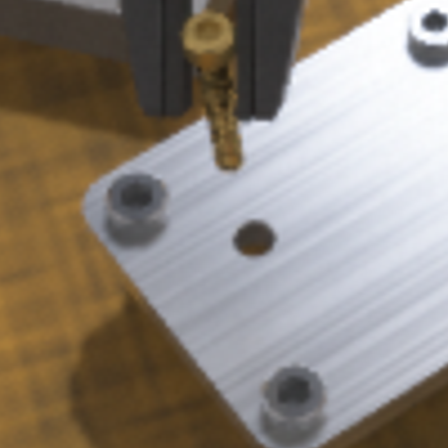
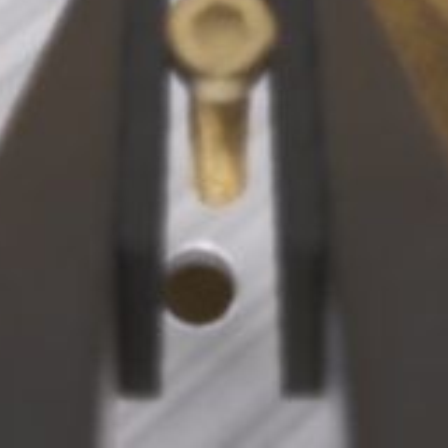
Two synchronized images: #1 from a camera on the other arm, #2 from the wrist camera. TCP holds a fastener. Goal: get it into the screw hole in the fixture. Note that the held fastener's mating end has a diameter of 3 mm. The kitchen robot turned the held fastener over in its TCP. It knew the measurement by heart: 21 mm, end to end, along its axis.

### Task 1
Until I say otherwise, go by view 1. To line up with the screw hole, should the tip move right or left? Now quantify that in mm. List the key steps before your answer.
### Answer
Tip at [229, 161], screw hole at [254, 238]
Gap along the axis ≈ 16.2 mm
Pushed straight in, it lands at [242, 251]
Its miss has a component of 13.5 px left
Scale that way ≈ 9.61 px/mm
Offset = 13.5 / 9.61 = 1.4 mm
=> right, 1.4 mm
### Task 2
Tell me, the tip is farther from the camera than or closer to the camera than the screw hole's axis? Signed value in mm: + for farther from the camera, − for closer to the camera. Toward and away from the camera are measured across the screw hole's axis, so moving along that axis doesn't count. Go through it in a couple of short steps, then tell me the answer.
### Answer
View 1: tip at [229, 161], screw hole at [254, 238]
View 2: tip at [217, 180], screw hole at [198, 286]
Let g be the gap along the axis, d the offset away from view 1's camera, and s the offset to the right in view 1
s ≈ -1.4 mm
In view 1 it looks 7.7 mm out along the axis: 0.55 g + 0.84 d = 7.7
In view 2 it looks 5.0 mm out along the axis: 0.21 g - 0.96 d - 0.17 s = 5.0
Solving: g = 16.2 mm, d = -1.4 mm
=> -1.4
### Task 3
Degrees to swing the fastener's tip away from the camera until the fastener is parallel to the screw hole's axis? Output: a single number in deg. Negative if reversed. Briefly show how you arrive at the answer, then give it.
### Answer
If it were straight, the fastener would be seen about 35° from end-on
It's seen about 33° from end-on
Its rear end leans 35 - 33 = 2° closer to the camera, so its tip points farther from the camera
=> -2
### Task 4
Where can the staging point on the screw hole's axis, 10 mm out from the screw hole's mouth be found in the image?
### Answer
[247, 183]
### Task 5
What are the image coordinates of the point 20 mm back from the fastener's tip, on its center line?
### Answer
[209, 39]
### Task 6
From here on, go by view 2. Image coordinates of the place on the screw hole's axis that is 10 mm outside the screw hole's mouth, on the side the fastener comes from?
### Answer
[197, 243]
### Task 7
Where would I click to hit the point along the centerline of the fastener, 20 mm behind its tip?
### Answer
[219, 39]
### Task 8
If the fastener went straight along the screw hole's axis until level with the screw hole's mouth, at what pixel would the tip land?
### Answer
[217, 254]
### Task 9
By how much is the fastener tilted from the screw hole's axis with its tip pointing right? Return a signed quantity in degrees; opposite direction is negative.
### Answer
0
